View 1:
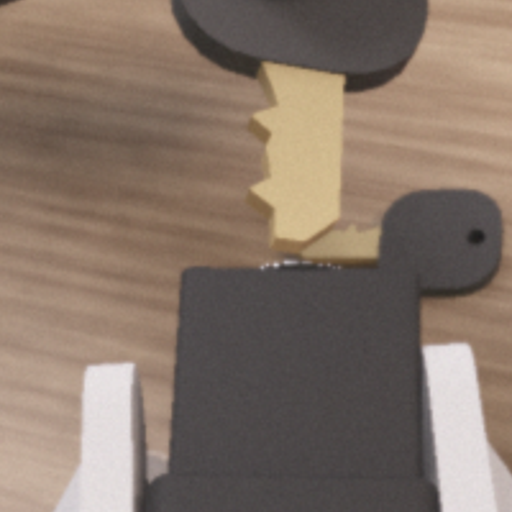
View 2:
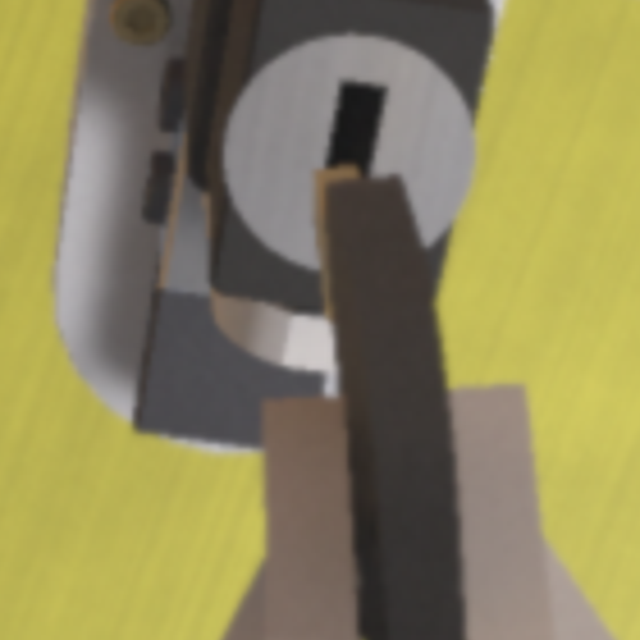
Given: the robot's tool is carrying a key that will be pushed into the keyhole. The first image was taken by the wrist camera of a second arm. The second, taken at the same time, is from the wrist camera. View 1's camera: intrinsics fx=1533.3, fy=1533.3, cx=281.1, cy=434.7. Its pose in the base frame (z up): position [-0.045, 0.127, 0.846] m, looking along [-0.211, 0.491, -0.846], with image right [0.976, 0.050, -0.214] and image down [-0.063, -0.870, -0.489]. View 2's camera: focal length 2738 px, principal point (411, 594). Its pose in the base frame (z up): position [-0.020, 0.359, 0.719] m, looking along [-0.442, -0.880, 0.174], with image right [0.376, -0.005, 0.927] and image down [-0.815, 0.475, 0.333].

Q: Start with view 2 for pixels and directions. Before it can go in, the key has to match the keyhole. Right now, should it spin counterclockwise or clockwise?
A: clockwise

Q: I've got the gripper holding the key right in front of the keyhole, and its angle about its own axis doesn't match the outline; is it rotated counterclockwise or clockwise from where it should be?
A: It's rotated 14° counterclockwise from where it should be.

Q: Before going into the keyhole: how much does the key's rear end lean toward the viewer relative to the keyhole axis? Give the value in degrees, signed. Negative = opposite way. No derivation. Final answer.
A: 0

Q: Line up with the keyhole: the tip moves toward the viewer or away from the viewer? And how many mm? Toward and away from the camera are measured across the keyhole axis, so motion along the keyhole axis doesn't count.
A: 1.2 mm toward

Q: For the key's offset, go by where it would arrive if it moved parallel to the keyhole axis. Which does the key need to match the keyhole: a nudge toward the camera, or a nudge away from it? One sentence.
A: It needs a nudge toward the camera.

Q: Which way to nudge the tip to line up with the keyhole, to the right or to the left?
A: right
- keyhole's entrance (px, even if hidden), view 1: (301, 306)
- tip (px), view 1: (287, 245)
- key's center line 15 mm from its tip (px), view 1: (294, 107)
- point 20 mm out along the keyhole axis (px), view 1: (307, 121)
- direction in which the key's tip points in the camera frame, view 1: [-0.05, 0.92, -0.38]
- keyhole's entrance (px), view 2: (350, 156)
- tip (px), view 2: (335, 222)
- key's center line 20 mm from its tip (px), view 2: (370, 370)
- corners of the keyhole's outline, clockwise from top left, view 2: (340, 78), (388, 85), (359, 233), (312, 225)
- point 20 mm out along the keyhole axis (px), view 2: (370, 293)
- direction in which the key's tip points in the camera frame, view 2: [-0.11, -0.49, 0.86]
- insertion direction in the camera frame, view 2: [-0.07, -0.50, 0.86]
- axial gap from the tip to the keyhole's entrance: 6.9 mm
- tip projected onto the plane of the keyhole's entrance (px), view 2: (330, 178)
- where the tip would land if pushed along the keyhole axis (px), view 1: (284, 311)
